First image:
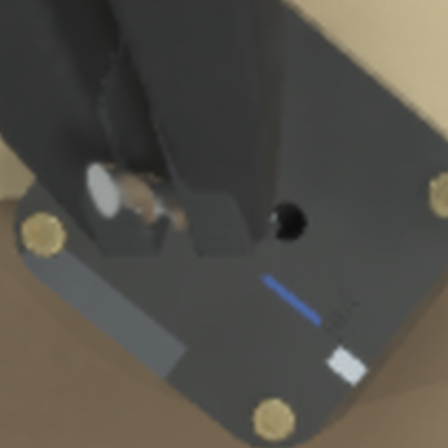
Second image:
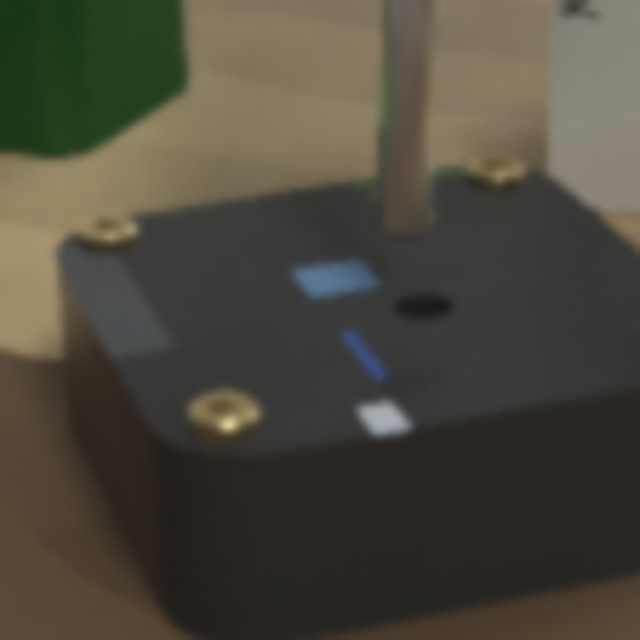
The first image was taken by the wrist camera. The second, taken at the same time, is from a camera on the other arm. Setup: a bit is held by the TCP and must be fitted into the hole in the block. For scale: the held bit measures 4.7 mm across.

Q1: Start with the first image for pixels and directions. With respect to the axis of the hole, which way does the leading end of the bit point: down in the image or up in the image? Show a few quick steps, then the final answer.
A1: Leading end at (261, 225)
50 mm back along its center line: (144, 199)
If it were straight, that would be at (121, 224)
The difference has a component of 25.5 px up in the image
At about 10.66 px/mm, that's 25.5 / 10.66 = 2.4 mm
Its rear end leans asin(2.4 / 50) = 3° that way, so its leading end points down in the image
So: Down
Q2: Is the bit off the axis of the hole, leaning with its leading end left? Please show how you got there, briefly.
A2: Leading end at (261, 225)
50 mm back along its center line: (144, 199)
If it were straight, that would be at (121, 224)
The difference has a component of 24.2 px right
At about 10.34 px/mm, that's 24.2 / 10.34 = 2.3 mm
Its rear end leans asin(2.3 / 50) = 3° that way, so its leading end points left
So: Yes
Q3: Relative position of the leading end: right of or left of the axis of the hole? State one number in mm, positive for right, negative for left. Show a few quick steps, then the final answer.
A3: Leading end at (261, 225), hole at (287, 222)
Gap along the axis ≈ 7.0 mm
Pushed straight in, it lands at (275, 225)
Its miss has a component of 12.3 px left
Scale that way ≈ 7.45 px/mm
Offset = 12.3 / 7.45 = 1.7 mm
So: -1.7
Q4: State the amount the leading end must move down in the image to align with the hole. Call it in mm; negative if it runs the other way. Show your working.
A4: Leading end at (261, 225), hole at (287, 222)
Gap along the axis ≈ 7.0 mm
Pushed straight in, it lands at (275, 225)
Its miss has a component of 3.6 px down in the image
Scale that way ≈ 7.66 px/mm
Offset = 3.6 / 7.66 = 0.5 mm
So: -0.5
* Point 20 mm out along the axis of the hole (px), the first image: (245, 221)
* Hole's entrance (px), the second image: (422, 306)
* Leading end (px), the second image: (401, 230)
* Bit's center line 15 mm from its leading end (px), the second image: (410, 61)
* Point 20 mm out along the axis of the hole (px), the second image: (419, 86)
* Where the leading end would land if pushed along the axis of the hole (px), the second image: (403, 304)
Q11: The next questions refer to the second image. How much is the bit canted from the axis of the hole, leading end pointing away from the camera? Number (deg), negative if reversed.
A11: -1
